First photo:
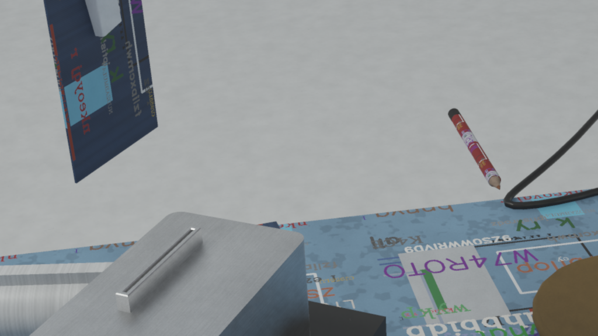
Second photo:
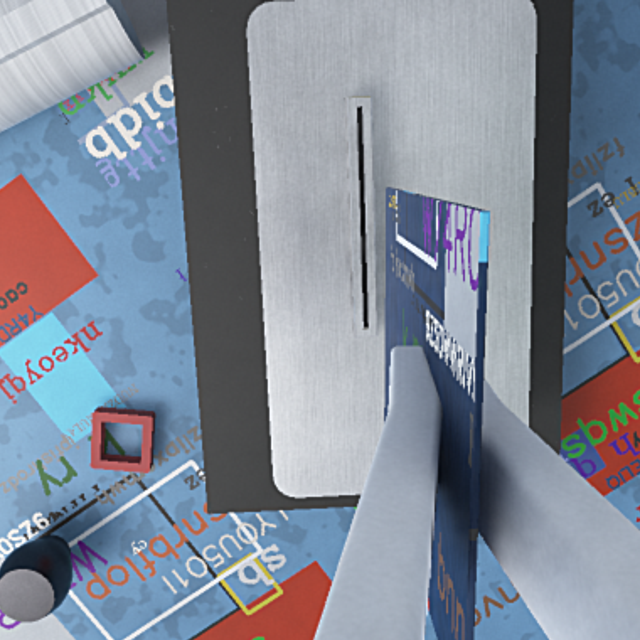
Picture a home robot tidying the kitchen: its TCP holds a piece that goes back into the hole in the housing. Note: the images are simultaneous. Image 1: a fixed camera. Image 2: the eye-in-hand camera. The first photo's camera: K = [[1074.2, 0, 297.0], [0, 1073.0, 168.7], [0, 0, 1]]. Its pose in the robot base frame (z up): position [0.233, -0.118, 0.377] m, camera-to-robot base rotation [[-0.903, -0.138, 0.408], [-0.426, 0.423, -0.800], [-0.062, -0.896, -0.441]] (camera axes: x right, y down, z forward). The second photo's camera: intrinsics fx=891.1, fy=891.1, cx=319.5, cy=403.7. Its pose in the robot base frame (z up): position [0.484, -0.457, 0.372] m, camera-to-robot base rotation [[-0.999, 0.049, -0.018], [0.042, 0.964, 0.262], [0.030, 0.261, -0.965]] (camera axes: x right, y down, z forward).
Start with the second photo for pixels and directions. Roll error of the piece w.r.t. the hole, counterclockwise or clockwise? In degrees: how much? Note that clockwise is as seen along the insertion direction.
1.8° clockwise

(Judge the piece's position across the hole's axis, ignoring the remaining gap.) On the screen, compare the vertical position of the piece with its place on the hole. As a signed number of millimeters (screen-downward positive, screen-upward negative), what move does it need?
-17 mm

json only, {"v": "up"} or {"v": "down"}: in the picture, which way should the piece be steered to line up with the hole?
{"v": "up"}

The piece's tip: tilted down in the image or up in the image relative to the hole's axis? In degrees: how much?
0.0°

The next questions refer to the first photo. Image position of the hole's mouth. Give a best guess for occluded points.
(160, 258)

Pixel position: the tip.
(118, 153)

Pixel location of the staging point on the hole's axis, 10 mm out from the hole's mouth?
(157, 238)

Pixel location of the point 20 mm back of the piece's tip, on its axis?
(111, 106)

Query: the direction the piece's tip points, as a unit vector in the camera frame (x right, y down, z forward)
[0.06, 0.90, 0.44]

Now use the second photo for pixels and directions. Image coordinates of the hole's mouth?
(363, 220)

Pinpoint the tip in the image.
(387, 331)

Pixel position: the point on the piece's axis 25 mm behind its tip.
(402, 358)

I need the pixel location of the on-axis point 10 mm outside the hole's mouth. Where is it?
(366, 223)

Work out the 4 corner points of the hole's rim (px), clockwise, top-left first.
(357, 111), (362, 110), (368, 324), (363, 324)

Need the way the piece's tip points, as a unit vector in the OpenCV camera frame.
[-0.03, -0.26, 0.96]

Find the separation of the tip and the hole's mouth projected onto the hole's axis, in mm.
57

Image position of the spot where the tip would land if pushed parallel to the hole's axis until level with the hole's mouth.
(364, 290)

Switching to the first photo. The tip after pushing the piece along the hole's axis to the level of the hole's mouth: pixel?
(137, 279)

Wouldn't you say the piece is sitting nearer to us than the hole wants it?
Yes

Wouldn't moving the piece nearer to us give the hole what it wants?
No
